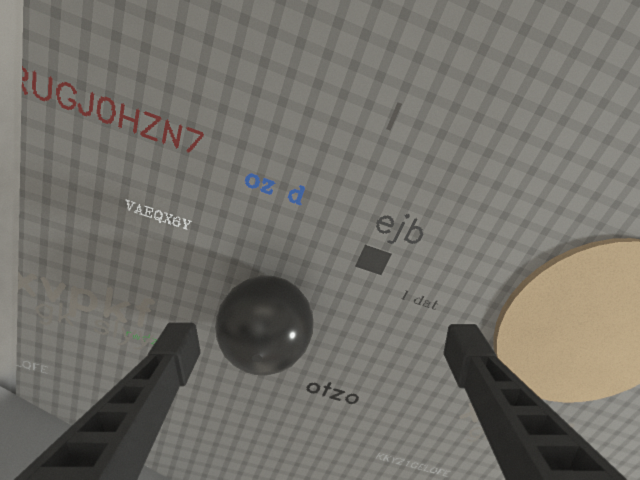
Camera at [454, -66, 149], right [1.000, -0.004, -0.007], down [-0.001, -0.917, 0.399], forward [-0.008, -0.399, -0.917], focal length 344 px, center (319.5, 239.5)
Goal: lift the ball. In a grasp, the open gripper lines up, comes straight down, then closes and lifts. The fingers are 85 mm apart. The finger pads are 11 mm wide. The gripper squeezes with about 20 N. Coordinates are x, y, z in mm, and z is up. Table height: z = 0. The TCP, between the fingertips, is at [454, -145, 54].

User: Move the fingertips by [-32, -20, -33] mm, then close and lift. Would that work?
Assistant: Yes
